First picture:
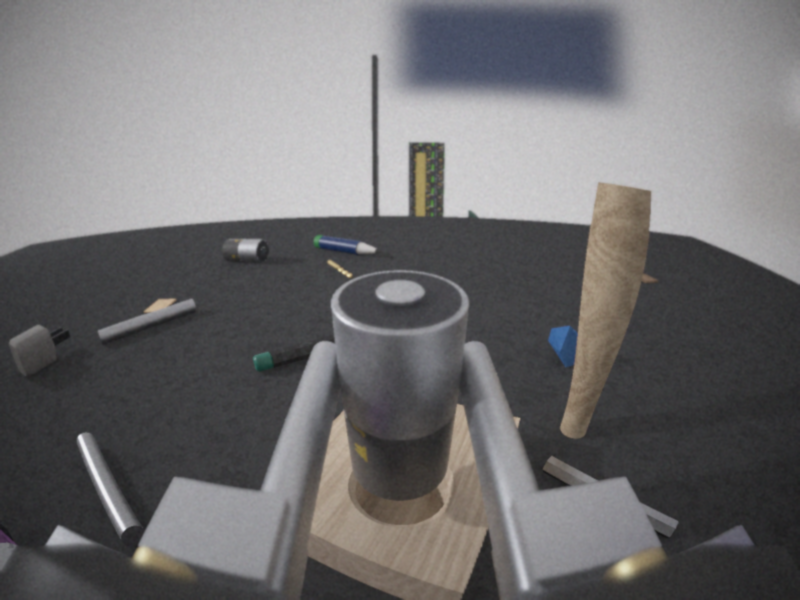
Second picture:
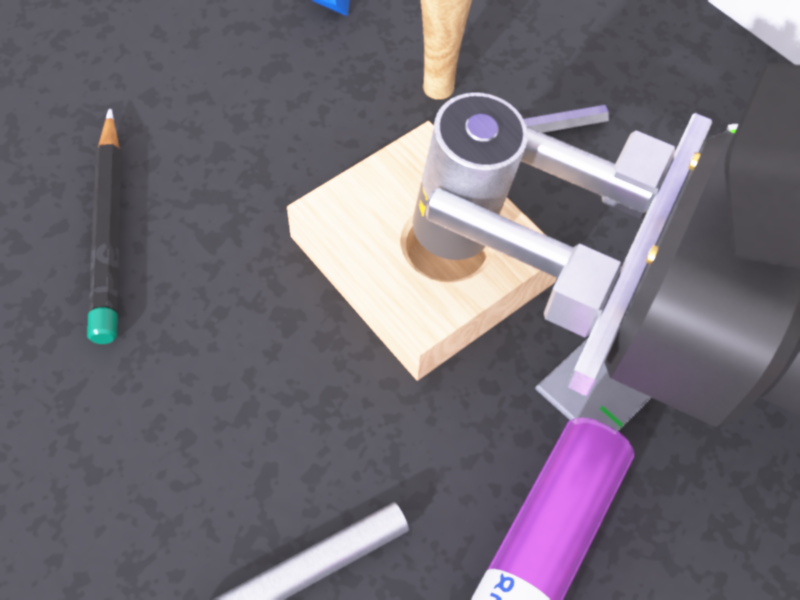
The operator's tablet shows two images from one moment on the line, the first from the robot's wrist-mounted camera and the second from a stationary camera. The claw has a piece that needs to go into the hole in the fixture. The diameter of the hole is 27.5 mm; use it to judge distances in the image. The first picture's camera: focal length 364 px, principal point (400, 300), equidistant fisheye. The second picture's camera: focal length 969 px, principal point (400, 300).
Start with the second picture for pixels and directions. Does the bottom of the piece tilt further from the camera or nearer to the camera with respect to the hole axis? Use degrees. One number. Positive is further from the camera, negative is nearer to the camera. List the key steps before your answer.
If it were straight, the piece would be seen about 35° from end-on
It's seen about 33° from end-on
Its top leans 35 - 33 = 2° nearer to the camera, so its bottom points further from the camera
Answer: 2

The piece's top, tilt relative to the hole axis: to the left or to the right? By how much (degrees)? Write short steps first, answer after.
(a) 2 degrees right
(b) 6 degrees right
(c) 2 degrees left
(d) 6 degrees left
Bottom at (452, 225)
50 mm back along its center line: (481, 129)
If it were straight, that would be at (464, 122)
The difference has a component of 17.5 px to the right
At about 3.64 px/mm, that's 17.5 / 3.64 = 4.8 mm
Its top leans asin(4.8 / 50) = 6° that way, so its bottom points to the left
Answer: b

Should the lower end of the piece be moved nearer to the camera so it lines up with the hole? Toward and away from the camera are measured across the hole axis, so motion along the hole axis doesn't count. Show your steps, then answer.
The second picture: bottom at (452, 225), hole at (447, 241)
The first picture: bottom at (399, 461), hole at (401, 483)
Let g be the gap along the axis, d the offset away from the second picture's camera, and s the offset to the right in the second picture
s ≈ 0.9 mm
In the second picture it looks 5.4 mm out along the axis: 0.56 g + 0.83 d = 5.4
In the first picture it looks -0.6 mm across the axis (right is positive): 0.94 d + 0.35 s = -0.6
Solving: g = 11.1 mm, d = -1.0 mm
Answer: no
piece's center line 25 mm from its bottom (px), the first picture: (399, 395)
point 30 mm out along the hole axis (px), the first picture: (402, 405)
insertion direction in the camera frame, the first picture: [0.00, 0.93, 0.37]
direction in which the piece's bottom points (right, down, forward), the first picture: [0.00, 0.89, 0.46]
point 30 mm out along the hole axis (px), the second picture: (453, 187)
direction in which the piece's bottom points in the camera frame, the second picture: [-0.11, 0.46, 0.88]
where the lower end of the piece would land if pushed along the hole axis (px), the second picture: (449, 244)
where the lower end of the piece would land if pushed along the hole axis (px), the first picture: (399, 486)

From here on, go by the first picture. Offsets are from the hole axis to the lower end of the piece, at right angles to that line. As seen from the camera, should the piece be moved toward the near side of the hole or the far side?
far

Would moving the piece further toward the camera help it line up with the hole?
No
